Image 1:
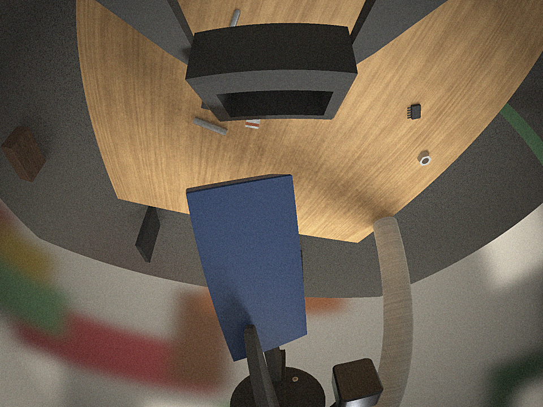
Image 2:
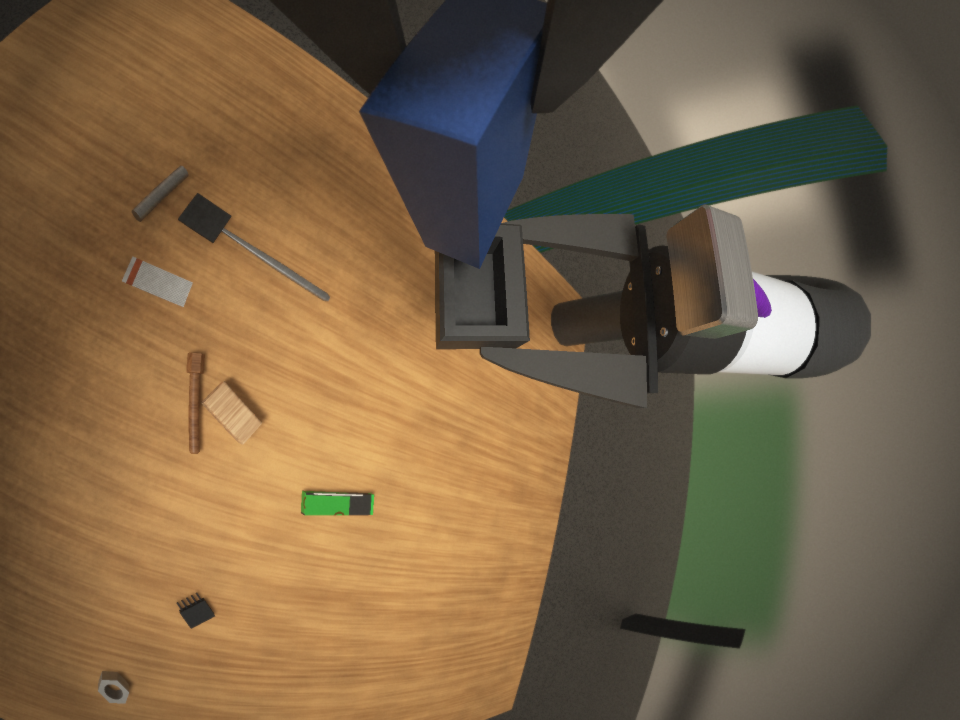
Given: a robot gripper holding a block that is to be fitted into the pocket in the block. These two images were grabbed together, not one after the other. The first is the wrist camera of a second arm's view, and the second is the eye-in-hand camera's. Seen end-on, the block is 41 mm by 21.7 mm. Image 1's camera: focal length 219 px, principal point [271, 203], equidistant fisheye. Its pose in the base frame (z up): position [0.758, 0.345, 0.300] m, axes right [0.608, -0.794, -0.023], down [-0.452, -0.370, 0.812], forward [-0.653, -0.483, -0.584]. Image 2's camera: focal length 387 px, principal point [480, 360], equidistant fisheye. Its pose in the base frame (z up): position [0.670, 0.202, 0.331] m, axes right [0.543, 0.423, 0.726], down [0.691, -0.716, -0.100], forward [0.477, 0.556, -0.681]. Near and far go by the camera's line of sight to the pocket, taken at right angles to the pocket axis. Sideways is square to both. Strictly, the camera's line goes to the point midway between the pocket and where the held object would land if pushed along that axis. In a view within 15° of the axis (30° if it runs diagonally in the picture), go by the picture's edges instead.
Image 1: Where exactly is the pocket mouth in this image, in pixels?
[275, 104]
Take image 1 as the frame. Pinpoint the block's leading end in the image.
[235, 181]
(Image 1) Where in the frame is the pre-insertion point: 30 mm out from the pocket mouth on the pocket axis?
[275, 178]
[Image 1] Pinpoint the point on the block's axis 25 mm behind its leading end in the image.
[244, 238]
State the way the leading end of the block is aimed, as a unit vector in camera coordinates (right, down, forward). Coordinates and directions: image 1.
[-0.13, -0.97, -0.19]
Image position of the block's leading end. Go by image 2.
[475, 210]
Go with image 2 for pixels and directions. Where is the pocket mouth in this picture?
[480, 278]
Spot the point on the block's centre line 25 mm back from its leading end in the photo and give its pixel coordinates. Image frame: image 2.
[474, 181]
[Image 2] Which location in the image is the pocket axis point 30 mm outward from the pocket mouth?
[495, 251]
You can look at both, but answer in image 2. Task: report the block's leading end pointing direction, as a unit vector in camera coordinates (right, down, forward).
[0.01, 0.01, 1.00]
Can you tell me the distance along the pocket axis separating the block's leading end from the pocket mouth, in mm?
30
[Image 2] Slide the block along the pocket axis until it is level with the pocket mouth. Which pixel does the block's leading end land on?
[463, 243]
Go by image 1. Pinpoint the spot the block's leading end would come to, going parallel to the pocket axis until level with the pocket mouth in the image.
[237, 112]
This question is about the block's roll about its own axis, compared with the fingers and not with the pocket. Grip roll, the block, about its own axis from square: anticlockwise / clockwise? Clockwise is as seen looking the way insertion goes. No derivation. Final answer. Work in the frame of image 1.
clockwise
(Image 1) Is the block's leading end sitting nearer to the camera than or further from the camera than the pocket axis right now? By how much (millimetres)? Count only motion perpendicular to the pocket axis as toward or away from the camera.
9 mm further
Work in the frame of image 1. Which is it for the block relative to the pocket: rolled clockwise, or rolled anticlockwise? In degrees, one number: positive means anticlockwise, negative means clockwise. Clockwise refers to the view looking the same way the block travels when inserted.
-25
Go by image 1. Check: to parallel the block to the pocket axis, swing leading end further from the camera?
yes
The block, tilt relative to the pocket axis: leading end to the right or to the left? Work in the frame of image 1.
left
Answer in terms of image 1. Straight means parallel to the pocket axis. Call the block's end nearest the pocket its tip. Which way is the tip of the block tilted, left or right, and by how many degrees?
Left, 8 degrees
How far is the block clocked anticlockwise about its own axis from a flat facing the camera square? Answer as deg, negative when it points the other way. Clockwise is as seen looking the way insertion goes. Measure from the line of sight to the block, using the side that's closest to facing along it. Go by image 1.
-13
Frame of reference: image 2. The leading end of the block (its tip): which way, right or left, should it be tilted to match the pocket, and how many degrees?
Left, 8°
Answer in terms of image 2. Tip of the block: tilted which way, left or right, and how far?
8° to the right
